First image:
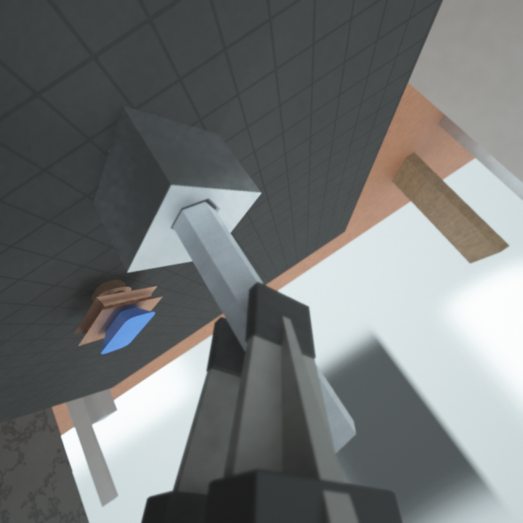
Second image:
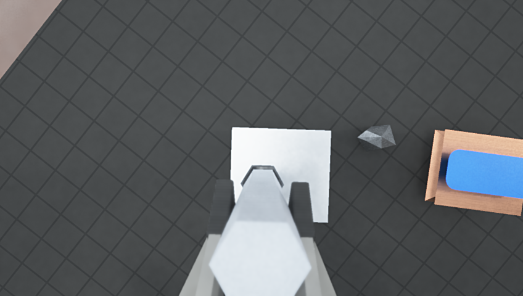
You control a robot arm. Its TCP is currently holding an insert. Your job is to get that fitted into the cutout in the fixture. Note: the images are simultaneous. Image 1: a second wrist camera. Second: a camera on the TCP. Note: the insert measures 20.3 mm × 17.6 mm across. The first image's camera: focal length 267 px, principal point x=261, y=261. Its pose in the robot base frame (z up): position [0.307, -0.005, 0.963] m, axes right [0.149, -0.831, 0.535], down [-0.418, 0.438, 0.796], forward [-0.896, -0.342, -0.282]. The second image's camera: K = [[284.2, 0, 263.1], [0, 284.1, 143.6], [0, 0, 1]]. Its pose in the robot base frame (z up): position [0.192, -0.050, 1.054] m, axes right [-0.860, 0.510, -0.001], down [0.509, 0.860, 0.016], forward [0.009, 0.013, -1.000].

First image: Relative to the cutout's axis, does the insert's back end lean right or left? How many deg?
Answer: 0 degrees
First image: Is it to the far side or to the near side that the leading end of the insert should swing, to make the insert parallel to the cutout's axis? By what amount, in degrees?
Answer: 0 degrees
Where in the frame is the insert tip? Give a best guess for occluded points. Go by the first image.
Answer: x=194, y=218
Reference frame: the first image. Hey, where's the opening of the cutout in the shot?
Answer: x=196, y=217
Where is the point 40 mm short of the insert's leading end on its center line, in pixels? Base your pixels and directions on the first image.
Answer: x=241, y=294
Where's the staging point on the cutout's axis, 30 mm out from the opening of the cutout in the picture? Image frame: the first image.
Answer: x=230, y=273
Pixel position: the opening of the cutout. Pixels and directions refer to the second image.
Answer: x=262, y=184
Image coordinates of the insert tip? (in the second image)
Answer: x=262, y=185
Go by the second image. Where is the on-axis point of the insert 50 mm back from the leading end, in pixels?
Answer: x=261, y=207
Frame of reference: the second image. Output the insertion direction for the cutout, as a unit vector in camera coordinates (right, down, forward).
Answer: [0.00, -0.02, 1.00]
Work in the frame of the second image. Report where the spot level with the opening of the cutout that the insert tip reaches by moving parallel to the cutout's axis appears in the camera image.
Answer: x=262, y=185
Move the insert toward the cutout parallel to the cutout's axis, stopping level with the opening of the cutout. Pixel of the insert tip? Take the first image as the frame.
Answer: x=194, y=218
